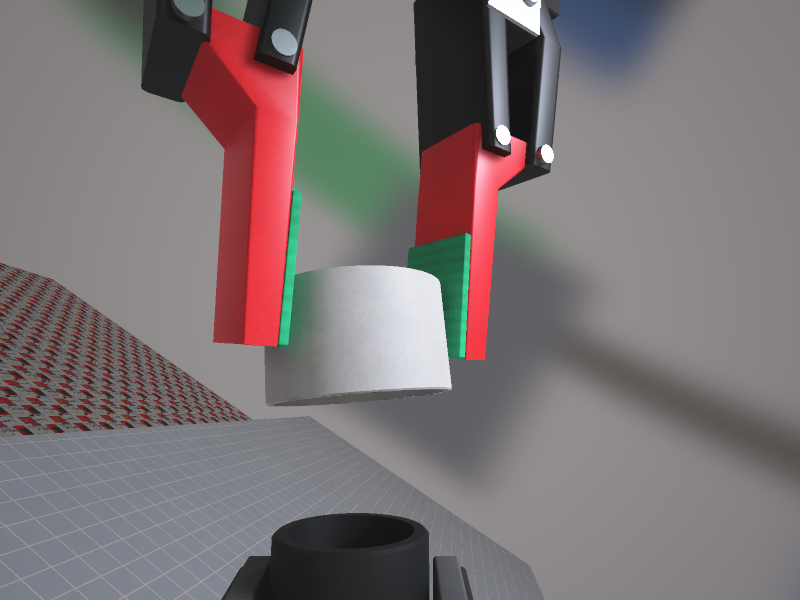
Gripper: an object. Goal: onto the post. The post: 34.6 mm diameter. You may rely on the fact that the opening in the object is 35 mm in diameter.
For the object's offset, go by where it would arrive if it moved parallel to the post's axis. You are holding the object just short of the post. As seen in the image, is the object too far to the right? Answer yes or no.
Yes

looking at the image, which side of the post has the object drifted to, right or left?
right

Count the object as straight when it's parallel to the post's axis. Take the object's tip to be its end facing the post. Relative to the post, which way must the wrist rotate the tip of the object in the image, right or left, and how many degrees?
Left, 5 degrees

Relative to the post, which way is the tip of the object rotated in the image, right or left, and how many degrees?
Right, 5 degrees

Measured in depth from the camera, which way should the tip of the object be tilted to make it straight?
Away from the camera

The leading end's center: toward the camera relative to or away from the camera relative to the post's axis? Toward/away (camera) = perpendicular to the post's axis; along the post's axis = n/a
toward

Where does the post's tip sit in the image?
[351, 529]

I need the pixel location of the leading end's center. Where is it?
[360, 398]

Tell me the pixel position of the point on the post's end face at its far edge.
[352, 513]

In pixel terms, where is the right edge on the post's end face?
[424, 528]

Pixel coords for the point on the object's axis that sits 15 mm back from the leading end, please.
[355, 327]

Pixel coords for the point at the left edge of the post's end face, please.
[276, 531]

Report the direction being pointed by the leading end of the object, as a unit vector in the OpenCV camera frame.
[0.09, 0.97, -0.24]

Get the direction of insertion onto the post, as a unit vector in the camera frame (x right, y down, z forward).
[0.00, 0.98, -0.21]

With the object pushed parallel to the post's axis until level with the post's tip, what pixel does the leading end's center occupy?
[357, 549]

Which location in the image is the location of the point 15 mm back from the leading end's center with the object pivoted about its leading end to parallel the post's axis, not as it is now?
[361, 326]
